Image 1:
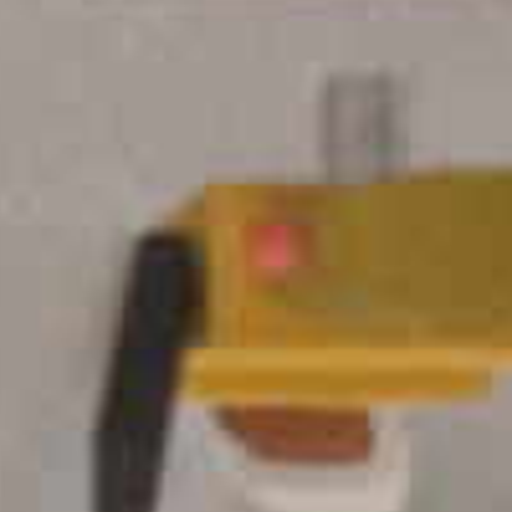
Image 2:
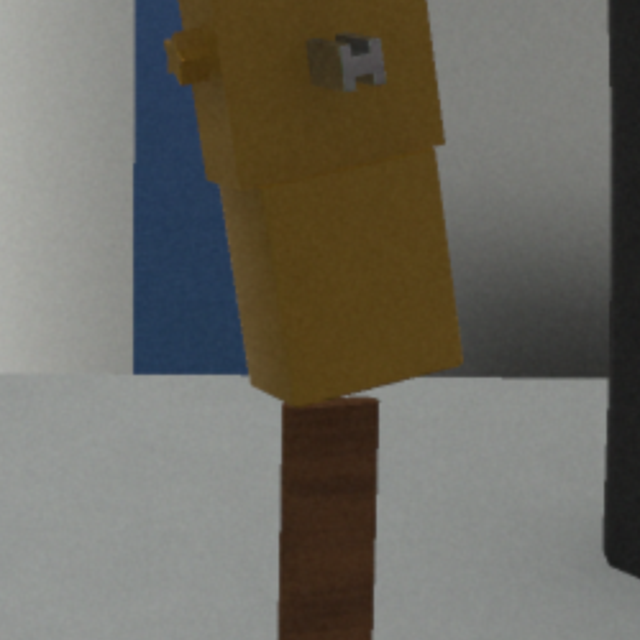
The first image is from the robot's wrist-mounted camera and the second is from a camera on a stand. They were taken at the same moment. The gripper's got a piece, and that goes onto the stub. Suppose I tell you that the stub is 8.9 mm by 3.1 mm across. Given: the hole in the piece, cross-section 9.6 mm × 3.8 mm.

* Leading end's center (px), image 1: [288, 314]
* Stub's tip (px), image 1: [290, 410]
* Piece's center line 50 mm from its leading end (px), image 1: [447, 256]
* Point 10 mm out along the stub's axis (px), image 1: [284, 400]
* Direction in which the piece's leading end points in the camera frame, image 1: [-0.17, 0.09, 0.98]
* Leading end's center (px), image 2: [356, 376]
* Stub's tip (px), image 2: [331, 402]
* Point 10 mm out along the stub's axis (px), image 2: [333, 289]
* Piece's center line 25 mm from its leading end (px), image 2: [315, 86]
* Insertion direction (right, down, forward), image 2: [-0.02, 0.97, 0.26]
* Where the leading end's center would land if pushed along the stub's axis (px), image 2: [355, 415]
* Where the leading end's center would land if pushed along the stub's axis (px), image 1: [290, 319]

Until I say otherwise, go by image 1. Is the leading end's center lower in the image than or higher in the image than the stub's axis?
Higher

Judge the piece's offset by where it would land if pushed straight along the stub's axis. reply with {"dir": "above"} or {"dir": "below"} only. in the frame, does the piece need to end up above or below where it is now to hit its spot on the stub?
{"dir": "below"}

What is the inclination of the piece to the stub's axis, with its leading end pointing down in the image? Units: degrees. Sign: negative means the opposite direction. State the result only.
-2

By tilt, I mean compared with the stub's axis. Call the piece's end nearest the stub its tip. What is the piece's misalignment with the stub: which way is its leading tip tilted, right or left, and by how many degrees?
Left, 10 degrees
